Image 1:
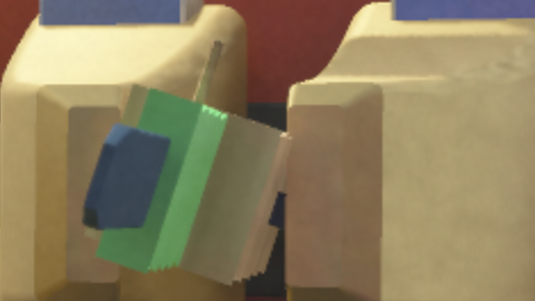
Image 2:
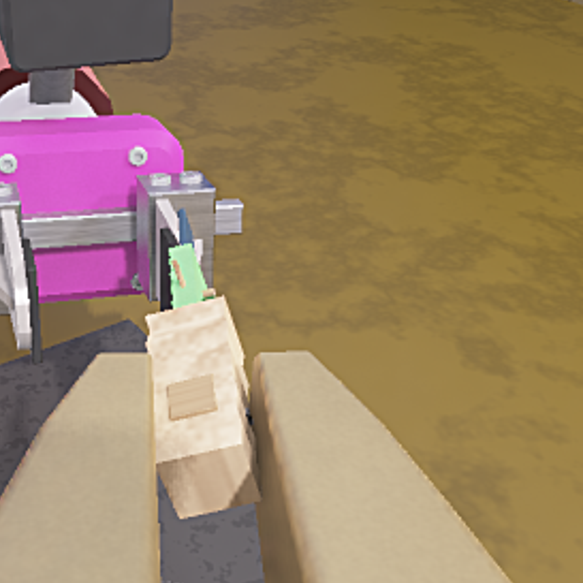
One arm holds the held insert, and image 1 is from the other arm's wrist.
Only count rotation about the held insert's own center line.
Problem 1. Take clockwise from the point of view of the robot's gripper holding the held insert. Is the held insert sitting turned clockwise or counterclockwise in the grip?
counterclockwise
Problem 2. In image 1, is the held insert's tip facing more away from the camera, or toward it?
toward
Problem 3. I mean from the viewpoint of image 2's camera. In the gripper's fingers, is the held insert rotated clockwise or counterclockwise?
counterclockwise
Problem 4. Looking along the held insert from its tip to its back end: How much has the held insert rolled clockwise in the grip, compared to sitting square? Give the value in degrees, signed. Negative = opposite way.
18
